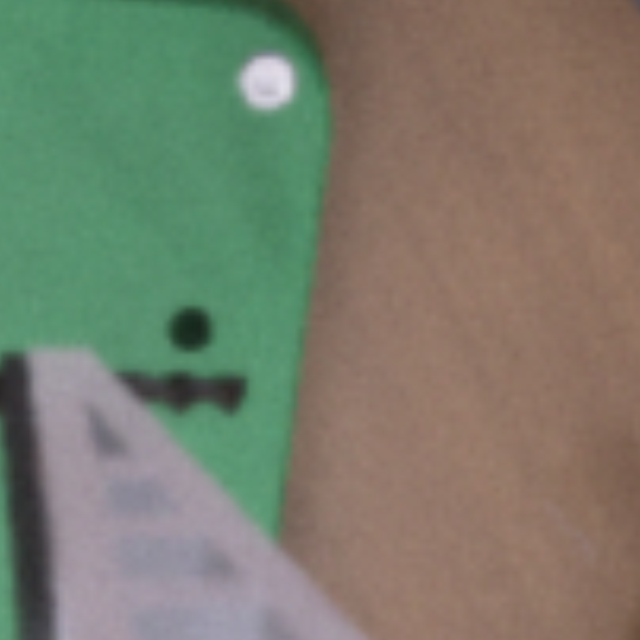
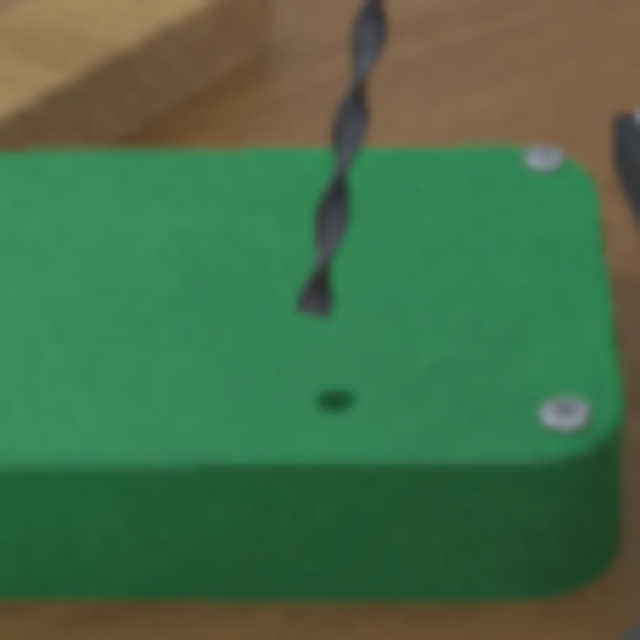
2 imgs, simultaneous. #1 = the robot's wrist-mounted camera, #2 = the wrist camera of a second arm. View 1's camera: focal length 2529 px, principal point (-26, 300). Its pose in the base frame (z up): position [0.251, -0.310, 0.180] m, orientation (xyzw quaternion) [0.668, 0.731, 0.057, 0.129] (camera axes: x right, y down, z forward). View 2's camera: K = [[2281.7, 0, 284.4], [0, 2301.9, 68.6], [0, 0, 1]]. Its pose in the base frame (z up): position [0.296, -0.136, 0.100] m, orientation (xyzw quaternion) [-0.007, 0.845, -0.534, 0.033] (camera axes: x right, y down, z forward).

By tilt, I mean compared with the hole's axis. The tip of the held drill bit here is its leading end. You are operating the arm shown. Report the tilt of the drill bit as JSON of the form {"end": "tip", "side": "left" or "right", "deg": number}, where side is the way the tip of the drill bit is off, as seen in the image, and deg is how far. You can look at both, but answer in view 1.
{"end": "tip", "side": "right", "deg": 27.0}
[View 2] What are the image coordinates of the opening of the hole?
(335, 400)
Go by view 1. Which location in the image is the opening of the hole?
(190, 330)
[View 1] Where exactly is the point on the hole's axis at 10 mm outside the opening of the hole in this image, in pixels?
(186, 365)
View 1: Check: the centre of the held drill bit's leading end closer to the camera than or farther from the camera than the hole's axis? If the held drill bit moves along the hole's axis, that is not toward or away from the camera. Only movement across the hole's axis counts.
farther
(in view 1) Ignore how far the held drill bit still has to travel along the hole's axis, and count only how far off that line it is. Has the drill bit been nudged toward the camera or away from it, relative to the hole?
Away from it
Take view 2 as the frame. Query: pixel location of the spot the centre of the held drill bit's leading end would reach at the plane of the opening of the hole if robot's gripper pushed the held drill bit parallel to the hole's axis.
(318, 426)
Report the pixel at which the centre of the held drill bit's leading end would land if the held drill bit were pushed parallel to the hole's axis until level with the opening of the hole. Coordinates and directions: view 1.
(238, 352)
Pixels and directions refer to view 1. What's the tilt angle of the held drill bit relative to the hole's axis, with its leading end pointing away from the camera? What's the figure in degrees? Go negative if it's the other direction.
14.8
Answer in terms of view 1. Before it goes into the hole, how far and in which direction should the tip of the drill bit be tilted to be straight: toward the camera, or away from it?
14.8° toward the camera
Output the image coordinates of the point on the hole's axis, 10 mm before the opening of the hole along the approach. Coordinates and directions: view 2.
(331, 305)
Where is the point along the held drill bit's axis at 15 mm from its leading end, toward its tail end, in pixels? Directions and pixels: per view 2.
(346, 144)
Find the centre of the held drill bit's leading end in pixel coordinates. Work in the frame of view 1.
(236, 394)
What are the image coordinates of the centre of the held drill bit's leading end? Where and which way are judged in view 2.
(312, 315)
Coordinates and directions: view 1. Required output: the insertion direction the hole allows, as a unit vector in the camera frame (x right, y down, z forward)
[0.11, -0.26, 0.96]
